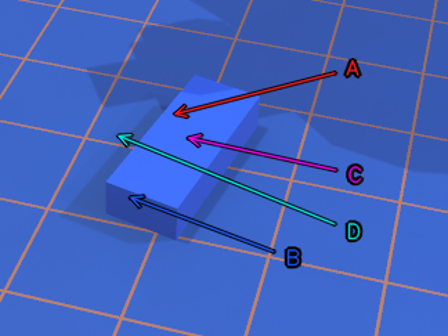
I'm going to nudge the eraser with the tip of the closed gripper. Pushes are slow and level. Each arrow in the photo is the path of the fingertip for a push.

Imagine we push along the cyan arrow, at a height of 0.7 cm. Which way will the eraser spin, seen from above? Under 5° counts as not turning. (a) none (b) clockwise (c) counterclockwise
b
